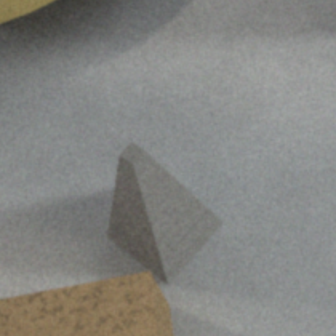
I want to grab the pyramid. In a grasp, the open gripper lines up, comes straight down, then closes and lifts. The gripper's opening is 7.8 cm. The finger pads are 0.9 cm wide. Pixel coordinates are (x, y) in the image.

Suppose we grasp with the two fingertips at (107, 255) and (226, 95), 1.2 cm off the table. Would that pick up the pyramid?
Yes.
